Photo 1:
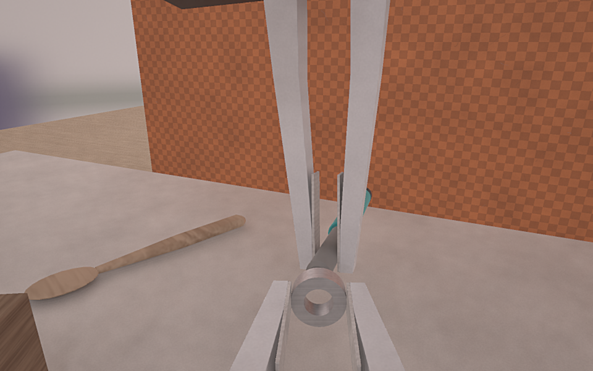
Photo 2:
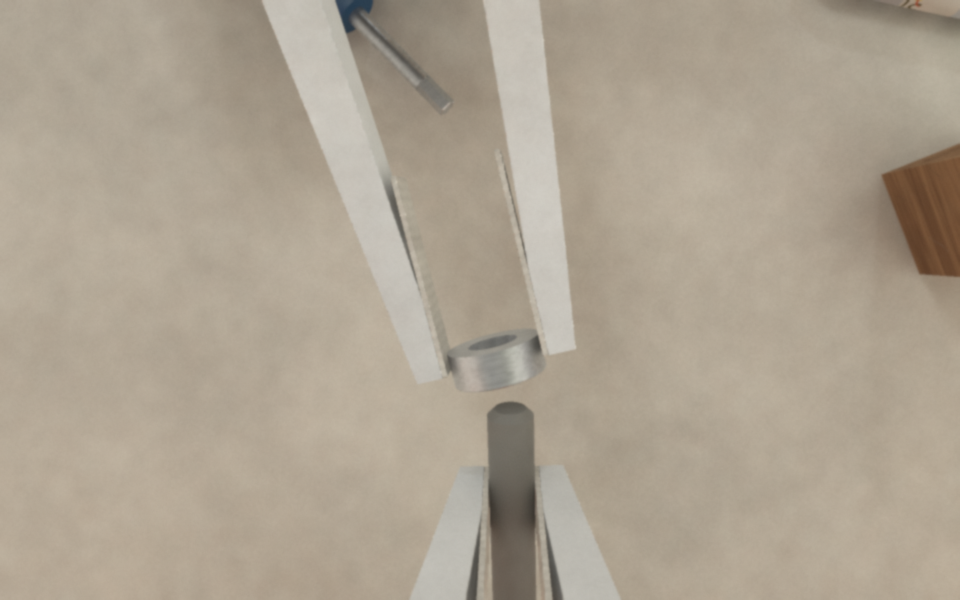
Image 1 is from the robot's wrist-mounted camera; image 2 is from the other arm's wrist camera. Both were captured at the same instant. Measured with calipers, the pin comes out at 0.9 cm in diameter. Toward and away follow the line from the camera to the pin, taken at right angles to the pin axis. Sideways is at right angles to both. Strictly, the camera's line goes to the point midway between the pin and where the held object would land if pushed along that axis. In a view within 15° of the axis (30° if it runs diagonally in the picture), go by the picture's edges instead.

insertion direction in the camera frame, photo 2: [0.03, 0.97, 0.23]
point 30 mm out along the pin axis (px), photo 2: x=506, y=251

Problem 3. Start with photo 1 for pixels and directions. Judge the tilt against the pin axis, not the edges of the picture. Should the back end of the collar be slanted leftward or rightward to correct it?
It should be slanted leftward.

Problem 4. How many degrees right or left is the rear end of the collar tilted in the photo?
14° right.
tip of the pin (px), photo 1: x=317, y=274
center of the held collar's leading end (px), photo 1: x=318, y=291
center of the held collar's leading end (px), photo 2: x=501, y=376
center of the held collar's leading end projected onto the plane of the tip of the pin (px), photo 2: x=501, y=399
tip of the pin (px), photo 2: x=510, y=407
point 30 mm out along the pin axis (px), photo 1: x=293, y=316
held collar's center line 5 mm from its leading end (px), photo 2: x=494, y=351

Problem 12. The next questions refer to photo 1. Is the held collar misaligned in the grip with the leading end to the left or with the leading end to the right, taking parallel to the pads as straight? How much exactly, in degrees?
0°
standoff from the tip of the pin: 4.9 mm
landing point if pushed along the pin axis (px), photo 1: x=321, y=285

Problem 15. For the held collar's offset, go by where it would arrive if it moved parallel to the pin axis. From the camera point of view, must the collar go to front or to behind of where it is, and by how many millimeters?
To front, 2.8 mm

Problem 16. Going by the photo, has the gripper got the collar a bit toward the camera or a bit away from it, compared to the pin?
A bit away from the camera, 2.8 mm.

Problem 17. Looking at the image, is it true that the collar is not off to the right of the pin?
No

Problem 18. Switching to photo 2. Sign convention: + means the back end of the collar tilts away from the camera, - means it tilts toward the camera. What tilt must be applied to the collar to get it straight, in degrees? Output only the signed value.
-6

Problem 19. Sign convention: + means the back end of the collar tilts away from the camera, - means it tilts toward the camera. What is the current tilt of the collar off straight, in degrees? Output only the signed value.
+6

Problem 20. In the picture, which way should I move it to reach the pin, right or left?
right
